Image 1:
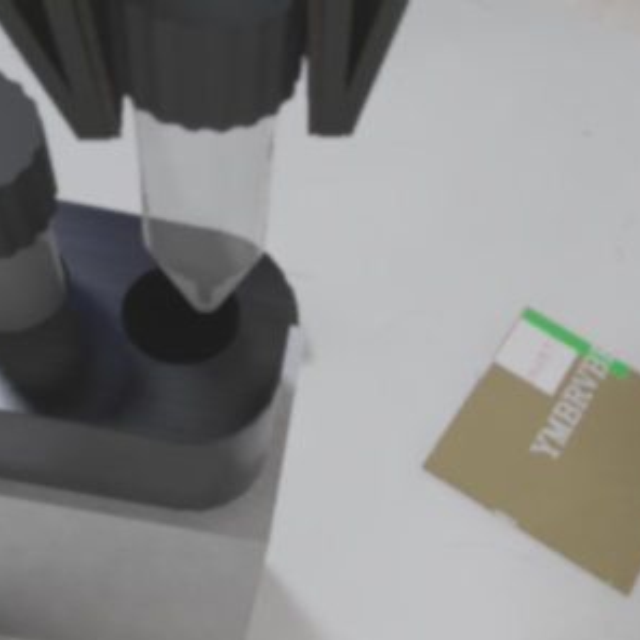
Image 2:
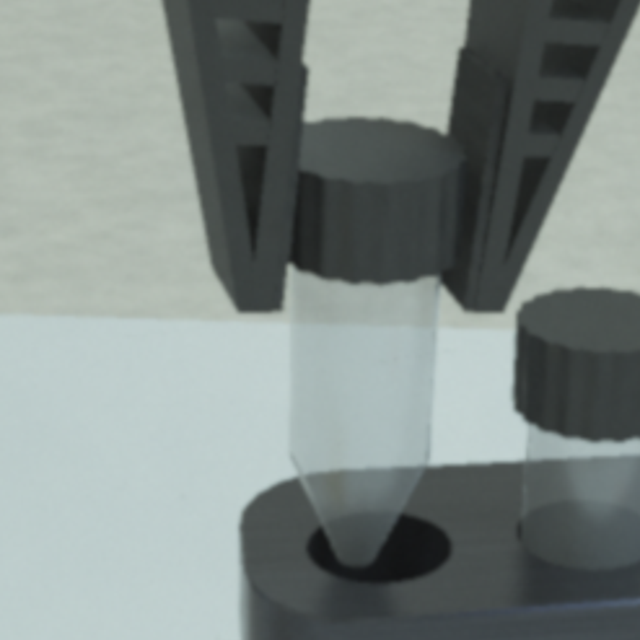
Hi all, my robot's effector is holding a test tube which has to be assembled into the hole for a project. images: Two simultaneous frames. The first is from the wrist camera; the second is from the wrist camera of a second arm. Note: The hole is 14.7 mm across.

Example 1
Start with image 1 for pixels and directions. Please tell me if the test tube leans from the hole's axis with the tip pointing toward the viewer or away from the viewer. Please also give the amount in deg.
3° toward

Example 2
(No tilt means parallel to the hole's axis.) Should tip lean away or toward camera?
away

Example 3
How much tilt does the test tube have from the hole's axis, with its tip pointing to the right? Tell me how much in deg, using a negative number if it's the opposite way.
0

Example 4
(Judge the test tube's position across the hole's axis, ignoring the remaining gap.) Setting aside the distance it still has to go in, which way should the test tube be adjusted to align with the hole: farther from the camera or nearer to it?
Nearer

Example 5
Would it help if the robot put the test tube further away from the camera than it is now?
No
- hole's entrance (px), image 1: (180, 313)
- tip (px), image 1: (205, 300)
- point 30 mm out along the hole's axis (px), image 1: (173, 125)
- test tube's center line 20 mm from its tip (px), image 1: (205, 178)
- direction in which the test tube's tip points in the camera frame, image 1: [-0.10, 0.39, 0.92]
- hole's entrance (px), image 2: (379, 546)
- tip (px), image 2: (356, 557)
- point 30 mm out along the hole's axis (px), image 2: (384, 268)
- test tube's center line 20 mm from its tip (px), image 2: (362, 378)
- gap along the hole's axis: 0 mm
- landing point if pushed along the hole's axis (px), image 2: (356, 559)
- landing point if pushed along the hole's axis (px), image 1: (205, 301)

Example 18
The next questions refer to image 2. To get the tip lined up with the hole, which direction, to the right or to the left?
right

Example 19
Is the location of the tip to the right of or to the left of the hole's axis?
left

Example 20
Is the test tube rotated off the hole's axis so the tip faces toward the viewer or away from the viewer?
away
